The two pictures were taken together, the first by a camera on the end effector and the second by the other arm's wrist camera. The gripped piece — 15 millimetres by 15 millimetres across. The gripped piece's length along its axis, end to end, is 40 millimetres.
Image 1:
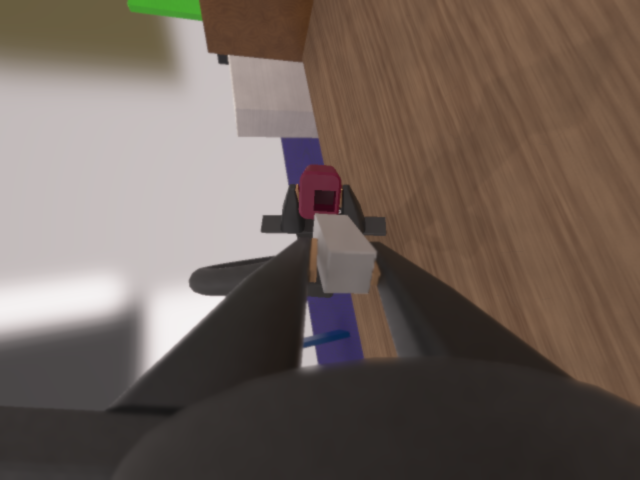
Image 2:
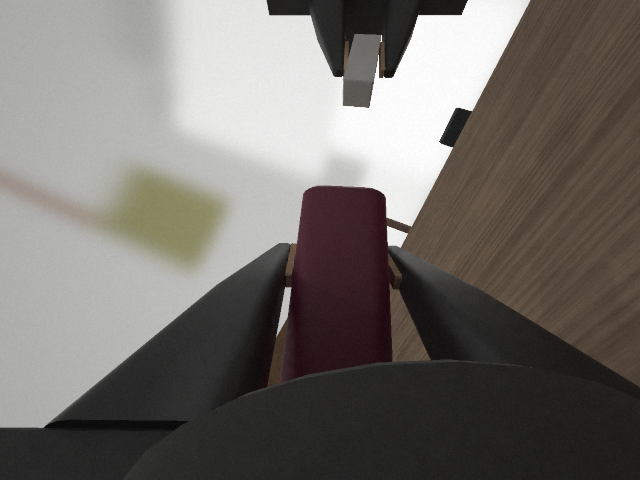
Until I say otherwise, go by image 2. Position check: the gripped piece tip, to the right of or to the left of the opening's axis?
Right

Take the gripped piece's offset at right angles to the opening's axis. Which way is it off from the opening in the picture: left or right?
Right

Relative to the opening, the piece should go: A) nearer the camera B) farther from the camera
A

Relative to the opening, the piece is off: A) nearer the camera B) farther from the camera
B

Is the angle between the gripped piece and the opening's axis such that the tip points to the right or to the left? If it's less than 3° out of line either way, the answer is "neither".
Left
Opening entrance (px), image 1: (324, 201)
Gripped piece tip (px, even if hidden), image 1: (329, 229)
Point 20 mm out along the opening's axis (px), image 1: (325, 207)
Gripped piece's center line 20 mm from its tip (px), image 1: (337, 247)
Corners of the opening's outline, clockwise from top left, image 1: (314, 189), (336, 191), (334, 212), (313, 210)
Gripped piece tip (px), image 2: (356, 94)
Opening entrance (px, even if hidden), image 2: (352, 206)
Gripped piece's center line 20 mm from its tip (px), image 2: (361, 70)
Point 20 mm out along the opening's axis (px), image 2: (353, 166)
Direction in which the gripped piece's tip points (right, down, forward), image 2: [-0.21, 0.90, -0.39]
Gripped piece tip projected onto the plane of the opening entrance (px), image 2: (354, 208)
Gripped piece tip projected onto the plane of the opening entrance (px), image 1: (326, 198)

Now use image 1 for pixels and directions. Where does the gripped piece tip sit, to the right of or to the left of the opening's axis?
Right

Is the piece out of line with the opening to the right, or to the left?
right
